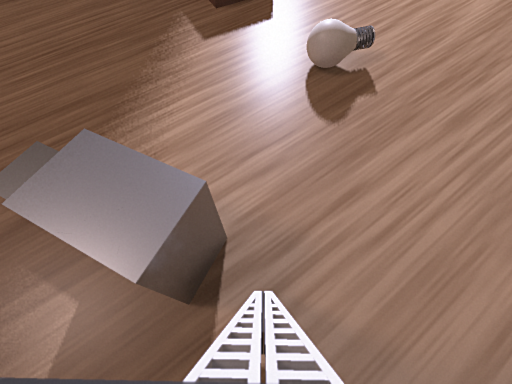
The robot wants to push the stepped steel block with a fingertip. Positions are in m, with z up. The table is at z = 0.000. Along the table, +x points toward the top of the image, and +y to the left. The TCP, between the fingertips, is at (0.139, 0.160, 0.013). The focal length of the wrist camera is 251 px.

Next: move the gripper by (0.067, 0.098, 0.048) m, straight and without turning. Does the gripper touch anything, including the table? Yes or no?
Yes

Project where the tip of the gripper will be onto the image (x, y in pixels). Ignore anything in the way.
(41, 124)

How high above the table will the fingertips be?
0.061 m

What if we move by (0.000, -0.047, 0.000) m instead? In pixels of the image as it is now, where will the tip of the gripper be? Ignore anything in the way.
(363, 299)
